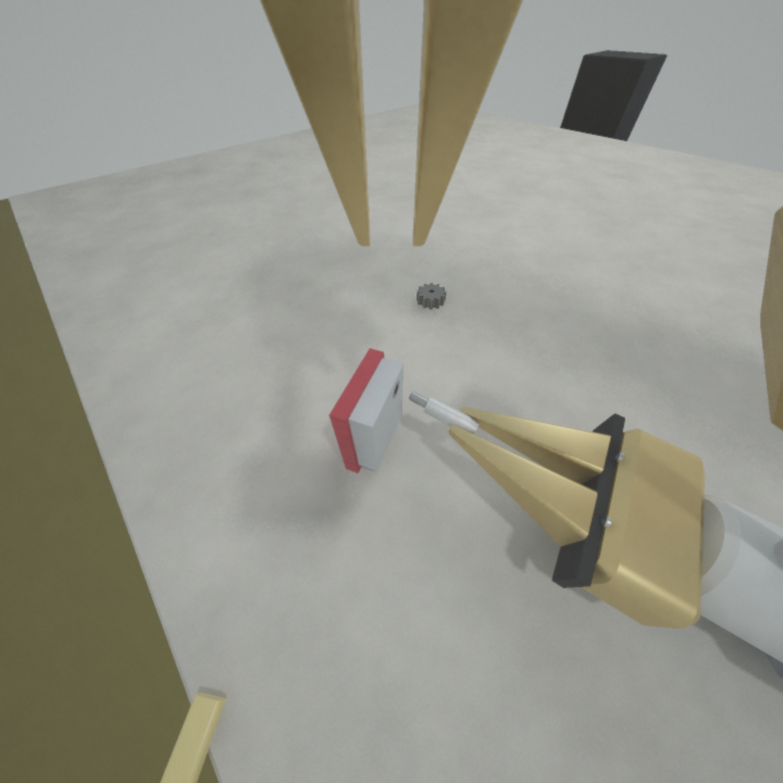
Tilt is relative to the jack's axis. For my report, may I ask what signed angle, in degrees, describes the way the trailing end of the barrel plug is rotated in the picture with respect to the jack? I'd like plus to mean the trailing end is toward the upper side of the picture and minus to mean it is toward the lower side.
-11°
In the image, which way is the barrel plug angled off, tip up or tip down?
Tip up
